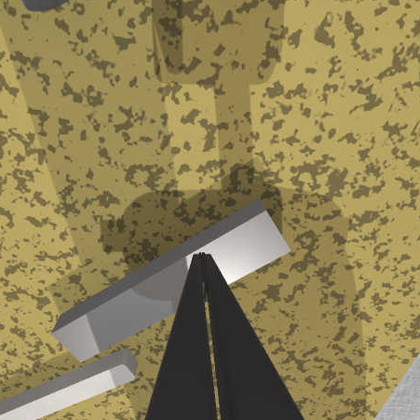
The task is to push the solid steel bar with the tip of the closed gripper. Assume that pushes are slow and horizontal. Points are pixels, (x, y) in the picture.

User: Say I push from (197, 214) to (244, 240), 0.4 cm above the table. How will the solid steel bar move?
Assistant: It slides, and turns clockwise by about 15° (seen from above).
